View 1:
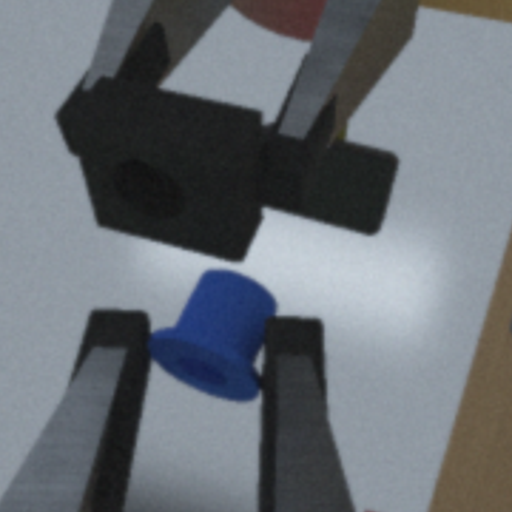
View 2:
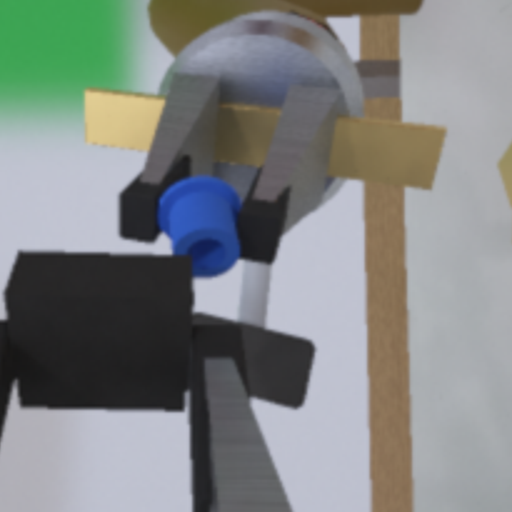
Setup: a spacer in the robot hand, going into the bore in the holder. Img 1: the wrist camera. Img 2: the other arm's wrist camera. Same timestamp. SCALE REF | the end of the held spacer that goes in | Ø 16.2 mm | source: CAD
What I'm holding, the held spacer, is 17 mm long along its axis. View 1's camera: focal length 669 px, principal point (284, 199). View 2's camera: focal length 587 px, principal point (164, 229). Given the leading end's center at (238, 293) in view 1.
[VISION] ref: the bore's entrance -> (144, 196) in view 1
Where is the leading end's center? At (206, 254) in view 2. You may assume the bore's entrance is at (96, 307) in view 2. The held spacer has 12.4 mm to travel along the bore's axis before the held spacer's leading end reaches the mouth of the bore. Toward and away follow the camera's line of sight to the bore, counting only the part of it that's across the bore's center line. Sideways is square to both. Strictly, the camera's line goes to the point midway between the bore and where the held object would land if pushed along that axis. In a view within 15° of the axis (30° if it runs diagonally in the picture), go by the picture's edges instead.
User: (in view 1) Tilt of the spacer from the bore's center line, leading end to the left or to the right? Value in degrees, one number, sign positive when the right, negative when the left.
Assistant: 0
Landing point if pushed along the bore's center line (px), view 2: (209, 287)
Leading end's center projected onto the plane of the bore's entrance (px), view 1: (260, 246)
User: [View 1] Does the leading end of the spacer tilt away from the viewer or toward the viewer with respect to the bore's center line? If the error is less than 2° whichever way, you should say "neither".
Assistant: Toward
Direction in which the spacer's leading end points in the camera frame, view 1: [0.35, -0.74, 0.57]
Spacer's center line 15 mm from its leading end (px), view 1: (206, 362)
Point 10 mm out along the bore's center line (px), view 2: (100, 279)
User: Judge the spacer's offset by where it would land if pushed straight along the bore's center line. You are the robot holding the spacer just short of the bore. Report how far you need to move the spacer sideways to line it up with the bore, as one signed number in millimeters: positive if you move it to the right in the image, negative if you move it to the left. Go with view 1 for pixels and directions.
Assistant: -25.5 mm
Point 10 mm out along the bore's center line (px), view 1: (122, 231)
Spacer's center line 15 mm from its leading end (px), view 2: (200, 215)
